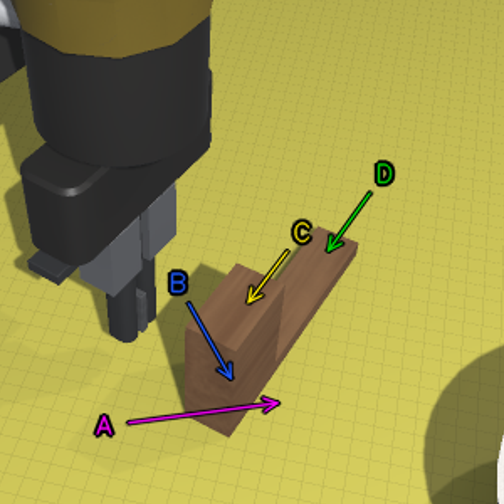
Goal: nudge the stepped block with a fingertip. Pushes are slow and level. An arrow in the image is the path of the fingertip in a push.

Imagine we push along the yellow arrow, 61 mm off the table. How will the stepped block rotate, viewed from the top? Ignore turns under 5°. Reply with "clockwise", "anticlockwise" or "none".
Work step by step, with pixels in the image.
The push goes from (287, 251) to (248, 301).
In the image, it goes mostly down.
The center of mass is at (249, 337). Projected to the push's height, it's at (253, 295).
The push's line passes through the center of mass.
Pushing down, through the center of mass, slides it with almost no turn.
Answer: none
